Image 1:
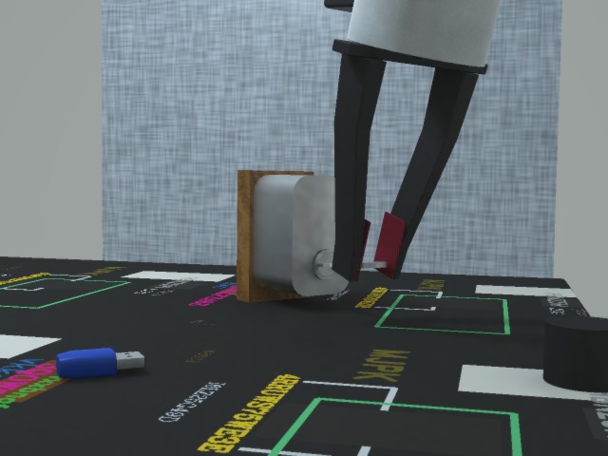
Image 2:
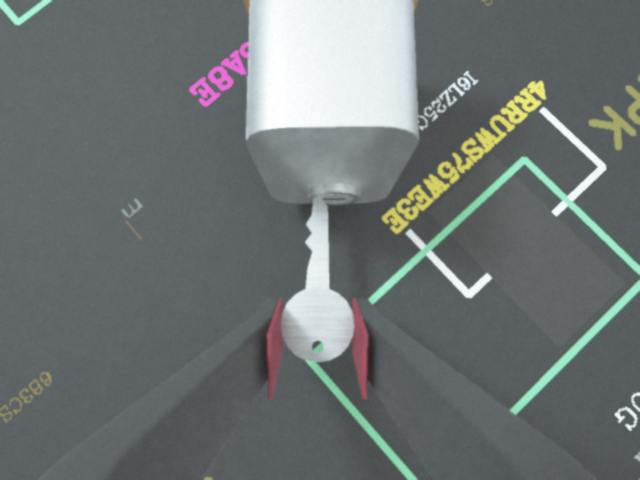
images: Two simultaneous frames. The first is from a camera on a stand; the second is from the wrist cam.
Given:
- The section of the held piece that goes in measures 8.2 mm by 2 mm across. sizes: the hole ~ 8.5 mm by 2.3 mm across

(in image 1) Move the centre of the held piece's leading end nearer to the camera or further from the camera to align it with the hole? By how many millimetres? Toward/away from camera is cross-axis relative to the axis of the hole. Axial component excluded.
Further, 6.6 mm

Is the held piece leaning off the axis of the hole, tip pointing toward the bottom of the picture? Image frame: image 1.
Yes

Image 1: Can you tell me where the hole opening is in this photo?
[327, 264]

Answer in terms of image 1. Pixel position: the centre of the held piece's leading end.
[318, 265]

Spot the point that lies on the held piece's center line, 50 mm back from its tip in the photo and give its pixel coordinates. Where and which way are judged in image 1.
[370, 264]

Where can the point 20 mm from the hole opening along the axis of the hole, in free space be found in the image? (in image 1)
[346, 268]

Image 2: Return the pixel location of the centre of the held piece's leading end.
[316, 199]

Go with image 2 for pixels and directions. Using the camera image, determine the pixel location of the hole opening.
[334, 199]

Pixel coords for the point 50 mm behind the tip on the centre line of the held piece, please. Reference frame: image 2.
[317, 337]

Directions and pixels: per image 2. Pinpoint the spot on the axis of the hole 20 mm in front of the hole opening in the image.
[334, 252]

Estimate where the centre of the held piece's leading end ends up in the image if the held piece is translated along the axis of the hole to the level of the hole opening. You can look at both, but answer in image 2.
[316, 198]

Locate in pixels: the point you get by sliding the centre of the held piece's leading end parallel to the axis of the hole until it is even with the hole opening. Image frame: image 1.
[318, 264]

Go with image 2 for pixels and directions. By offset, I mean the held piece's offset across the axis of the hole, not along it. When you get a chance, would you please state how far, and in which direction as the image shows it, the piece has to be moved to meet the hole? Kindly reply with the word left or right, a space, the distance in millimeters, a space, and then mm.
right 6.6 mm

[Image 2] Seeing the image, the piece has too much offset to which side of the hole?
The left
